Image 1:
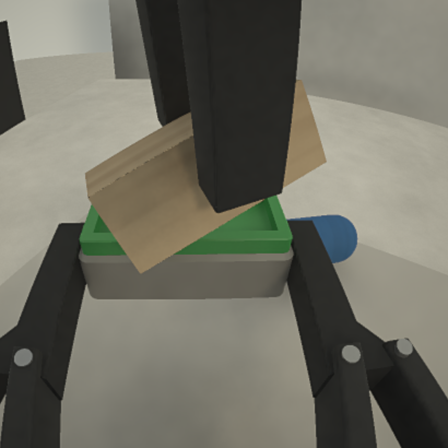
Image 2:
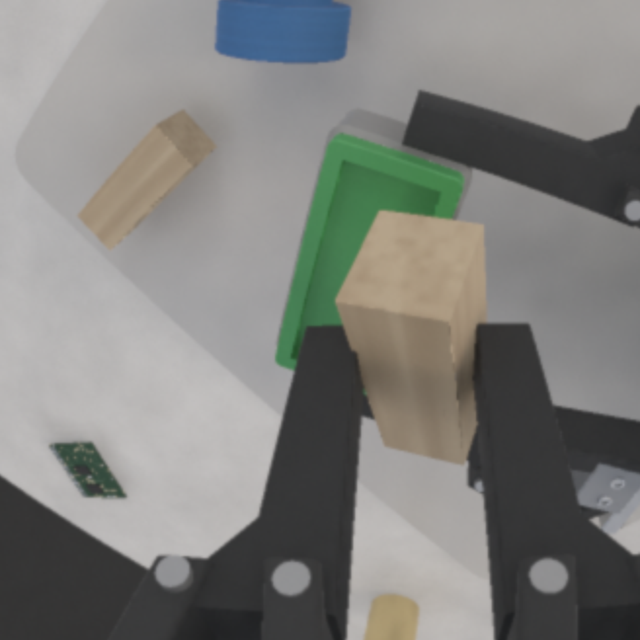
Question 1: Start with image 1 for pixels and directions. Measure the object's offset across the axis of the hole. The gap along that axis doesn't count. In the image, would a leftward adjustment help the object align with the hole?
Yes

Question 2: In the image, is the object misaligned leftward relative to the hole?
No

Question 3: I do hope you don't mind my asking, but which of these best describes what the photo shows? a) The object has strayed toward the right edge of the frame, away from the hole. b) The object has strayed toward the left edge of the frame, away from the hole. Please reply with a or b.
a

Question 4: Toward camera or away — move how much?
17 mm away from the camera.

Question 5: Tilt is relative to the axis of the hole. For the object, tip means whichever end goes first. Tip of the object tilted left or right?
Right

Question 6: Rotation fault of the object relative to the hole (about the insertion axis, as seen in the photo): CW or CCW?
CCW

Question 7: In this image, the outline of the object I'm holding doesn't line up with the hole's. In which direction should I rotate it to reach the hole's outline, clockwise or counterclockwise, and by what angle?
Clockwise, 20°.

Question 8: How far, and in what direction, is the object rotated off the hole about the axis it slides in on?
20 degrees counterclockwise

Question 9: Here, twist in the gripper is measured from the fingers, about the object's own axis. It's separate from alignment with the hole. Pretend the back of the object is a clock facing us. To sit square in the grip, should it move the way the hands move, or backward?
It should move the way the hands move, 6°.

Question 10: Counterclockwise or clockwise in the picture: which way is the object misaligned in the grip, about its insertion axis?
counterclockwise

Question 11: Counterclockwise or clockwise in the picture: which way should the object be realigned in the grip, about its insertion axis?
clockwise

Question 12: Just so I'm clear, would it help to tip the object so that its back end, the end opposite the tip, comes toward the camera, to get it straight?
Yes

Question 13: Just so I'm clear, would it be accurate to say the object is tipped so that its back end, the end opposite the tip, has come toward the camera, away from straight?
No
